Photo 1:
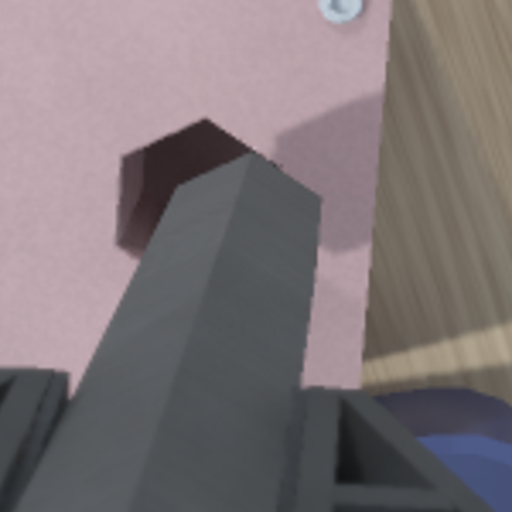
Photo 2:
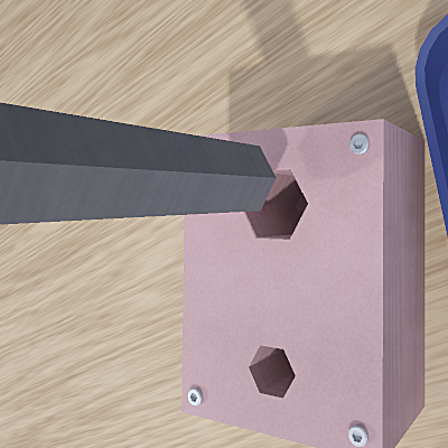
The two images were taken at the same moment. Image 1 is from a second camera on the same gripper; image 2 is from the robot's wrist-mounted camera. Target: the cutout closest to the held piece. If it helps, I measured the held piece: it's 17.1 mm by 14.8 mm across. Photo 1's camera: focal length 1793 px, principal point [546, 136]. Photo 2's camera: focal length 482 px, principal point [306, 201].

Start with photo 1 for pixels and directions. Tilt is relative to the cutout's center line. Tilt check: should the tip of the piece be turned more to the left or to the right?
left
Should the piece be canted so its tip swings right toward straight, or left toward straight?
Left
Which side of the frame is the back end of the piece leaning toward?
Left
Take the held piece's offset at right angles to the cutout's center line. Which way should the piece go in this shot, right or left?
It should go left.
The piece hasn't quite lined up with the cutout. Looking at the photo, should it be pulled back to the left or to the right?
It should be pulled back to the left.
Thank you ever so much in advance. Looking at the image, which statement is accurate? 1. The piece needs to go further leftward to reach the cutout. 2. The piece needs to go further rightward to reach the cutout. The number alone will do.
1
